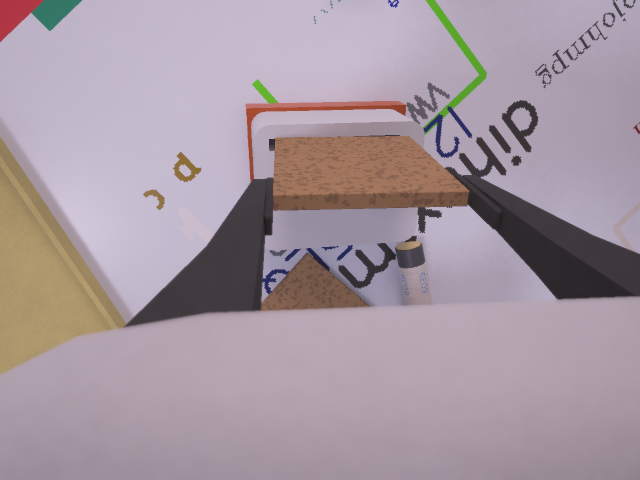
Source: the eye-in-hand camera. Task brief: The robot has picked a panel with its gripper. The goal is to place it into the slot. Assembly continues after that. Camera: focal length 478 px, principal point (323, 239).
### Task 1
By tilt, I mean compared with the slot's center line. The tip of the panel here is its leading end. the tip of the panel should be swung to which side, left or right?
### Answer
left

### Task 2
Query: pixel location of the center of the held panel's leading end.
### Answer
(342, 142)

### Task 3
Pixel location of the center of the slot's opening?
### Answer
(335, 142)

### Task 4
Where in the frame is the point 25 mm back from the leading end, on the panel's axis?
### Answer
(350, 158)

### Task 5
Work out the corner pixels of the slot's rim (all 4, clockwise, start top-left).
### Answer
(268, 138), (399, 134), (398, 146), (269, 151)

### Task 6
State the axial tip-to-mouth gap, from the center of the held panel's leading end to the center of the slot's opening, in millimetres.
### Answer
3.8

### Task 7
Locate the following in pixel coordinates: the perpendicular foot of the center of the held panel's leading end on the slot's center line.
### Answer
(337, 145)

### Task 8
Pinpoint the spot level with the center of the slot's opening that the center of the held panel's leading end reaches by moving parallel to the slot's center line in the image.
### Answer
(340, 140)
